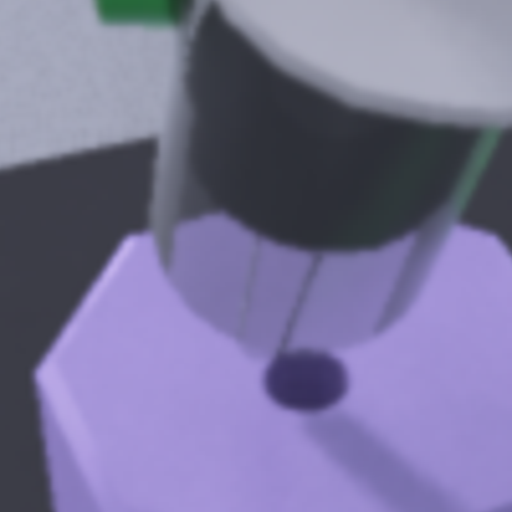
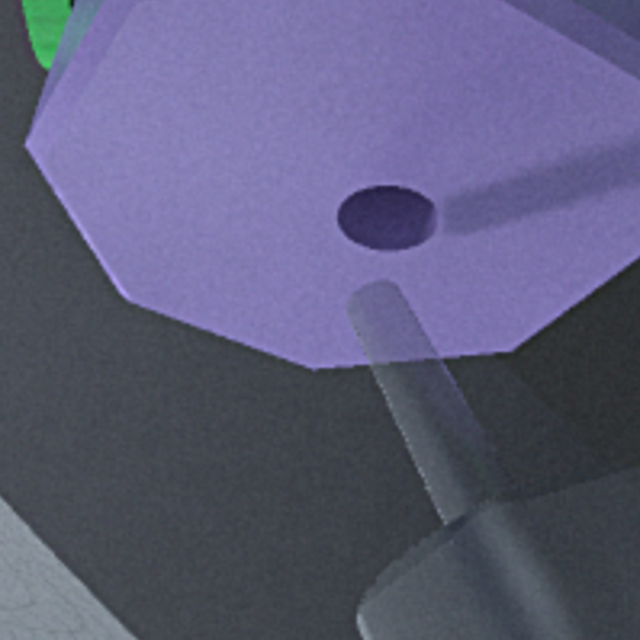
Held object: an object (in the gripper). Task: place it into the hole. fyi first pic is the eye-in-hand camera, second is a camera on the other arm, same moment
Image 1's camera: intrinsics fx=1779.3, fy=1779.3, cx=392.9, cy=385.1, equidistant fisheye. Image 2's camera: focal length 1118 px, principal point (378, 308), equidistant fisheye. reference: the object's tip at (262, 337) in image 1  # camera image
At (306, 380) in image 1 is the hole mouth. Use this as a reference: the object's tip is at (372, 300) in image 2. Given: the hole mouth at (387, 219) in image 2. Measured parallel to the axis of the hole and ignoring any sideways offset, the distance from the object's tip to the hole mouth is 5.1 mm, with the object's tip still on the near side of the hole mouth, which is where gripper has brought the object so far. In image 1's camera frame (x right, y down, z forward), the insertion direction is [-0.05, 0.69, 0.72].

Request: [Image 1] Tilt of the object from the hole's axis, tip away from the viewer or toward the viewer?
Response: Away
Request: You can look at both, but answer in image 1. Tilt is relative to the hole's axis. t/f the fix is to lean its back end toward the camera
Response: false
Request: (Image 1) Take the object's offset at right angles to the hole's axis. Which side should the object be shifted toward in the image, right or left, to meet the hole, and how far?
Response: Right, 4 mm
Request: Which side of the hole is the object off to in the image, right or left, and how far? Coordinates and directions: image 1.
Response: Left, 4 mm
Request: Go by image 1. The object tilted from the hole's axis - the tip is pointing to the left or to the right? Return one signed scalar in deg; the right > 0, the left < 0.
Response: -7
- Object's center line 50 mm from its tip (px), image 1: (346, 51)
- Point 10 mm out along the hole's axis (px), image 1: (308, 300)
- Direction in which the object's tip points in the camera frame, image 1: [-0.18, 0.34, 0.92]
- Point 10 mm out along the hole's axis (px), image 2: (384, 322)
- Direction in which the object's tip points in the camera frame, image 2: [-0.38, -0.73, 0.56]
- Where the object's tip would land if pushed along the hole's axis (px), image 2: (374, 249)
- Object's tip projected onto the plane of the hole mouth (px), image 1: (262, 377)
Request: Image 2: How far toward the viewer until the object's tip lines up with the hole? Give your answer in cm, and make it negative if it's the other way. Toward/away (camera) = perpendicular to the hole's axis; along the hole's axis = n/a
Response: 0.4
